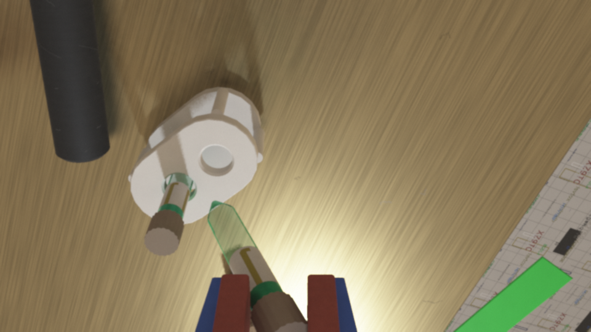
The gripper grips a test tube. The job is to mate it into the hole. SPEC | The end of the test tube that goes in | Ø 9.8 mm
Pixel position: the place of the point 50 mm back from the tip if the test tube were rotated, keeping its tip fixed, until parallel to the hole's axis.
(193, 305)
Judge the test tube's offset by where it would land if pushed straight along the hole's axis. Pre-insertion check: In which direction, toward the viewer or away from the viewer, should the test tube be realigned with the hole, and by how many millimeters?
Away from the viewer, 4 mm
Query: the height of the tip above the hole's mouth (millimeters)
37 mm
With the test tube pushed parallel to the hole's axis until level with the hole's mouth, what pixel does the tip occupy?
(225, 154)
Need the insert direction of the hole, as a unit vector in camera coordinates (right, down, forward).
[-0.02, -0.47, 0.88]
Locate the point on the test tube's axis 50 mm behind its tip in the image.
(265, 296)
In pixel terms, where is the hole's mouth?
(216, 160)
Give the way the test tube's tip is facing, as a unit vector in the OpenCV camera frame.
[-0.38, -0.44, 0.81]
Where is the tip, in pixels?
(214, 203)
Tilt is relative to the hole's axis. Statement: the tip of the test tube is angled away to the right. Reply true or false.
false
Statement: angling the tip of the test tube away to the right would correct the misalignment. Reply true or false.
true
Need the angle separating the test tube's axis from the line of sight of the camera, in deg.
34 deg
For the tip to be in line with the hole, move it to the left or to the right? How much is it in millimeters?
Left, 3 mm
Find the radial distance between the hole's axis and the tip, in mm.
5 mm
